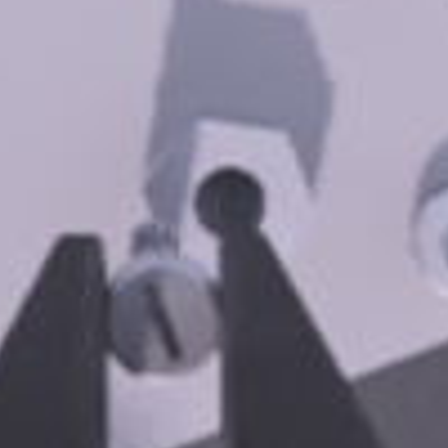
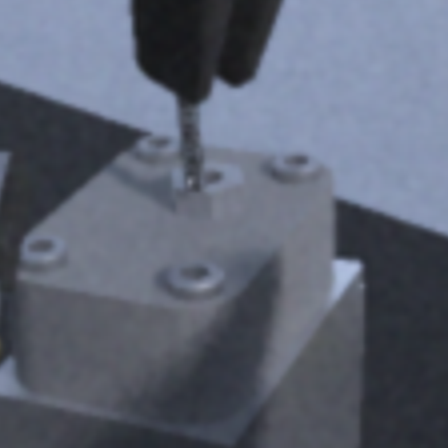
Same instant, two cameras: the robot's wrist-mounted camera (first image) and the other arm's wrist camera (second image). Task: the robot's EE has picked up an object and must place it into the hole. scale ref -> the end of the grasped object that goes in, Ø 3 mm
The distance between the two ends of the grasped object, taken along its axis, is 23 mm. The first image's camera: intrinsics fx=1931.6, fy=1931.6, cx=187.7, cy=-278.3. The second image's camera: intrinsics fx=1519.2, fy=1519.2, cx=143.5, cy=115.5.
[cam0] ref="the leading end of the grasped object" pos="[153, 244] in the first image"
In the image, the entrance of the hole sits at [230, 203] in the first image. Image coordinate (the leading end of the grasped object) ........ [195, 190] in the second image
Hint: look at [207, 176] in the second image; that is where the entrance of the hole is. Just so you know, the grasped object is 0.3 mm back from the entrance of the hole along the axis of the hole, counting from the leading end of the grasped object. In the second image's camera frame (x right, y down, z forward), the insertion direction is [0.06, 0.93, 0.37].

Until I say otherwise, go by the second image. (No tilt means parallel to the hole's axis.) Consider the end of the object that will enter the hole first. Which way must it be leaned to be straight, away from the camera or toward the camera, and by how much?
Away from the camera, 5°
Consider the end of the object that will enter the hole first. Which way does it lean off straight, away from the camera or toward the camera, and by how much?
Toward the camera, 5°
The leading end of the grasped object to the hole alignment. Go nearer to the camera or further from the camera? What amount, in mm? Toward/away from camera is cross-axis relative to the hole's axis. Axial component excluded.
Further, 5 mm
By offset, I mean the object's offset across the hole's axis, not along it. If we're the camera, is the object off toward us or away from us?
toward us
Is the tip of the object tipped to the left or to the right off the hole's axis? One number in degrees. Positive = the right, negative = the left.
3
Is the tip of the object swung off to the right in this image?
Yes.
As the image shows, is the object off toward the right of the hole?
No
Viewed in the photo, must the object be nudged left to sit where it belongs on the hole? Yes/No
No
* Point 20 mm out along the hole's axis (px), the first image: [244, 298]
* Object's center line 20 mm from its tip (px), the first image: [161, 310]
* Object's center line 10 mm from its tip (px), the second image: [188, 117]
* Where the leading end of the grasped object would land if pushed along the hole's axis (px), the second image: [195, 192]
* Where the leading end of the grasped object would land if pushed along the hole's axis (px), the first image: [153, 243]
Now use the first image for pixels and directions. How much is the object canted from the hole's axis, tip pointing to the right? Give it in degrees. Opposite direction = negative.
-1
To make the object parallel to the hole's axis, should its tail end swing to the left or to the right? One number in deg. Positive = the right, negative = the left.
-1
